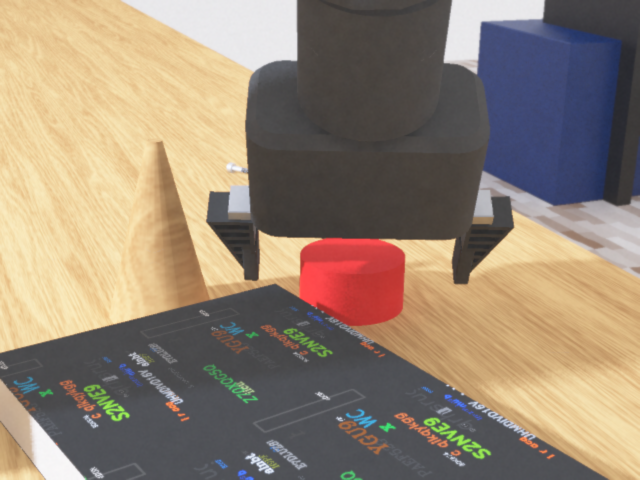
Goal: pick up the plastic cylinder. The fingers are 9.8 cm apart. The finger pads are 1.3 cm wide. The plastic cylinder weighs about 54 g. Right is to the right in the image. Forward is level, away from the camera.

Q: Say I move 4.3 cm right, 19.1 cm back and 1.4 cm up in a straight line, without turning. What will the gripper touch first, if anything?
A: The book
